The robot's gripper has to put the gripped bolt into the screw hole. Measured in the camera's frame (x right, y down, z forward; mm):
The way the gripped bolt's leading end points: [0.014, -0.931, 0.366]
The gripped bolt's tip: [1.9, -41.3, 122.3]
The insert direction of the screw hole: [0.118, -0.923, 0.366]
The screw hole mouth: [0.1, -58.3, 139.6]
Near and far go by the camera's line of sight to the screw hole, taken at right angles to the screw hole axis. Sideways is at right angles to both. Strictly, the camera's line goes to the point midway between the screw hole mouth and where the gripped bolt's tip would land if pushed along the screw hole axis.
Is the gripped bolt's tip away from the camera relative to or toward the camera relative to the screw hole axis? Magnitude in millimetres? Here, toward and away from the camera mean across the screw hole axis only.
toward, 10.2 mm
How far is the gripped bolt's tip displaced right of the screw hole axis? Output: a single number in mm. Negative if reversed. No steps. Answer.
3.4
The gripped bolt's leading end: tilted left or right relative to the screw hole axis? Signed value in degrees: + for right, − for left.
-6
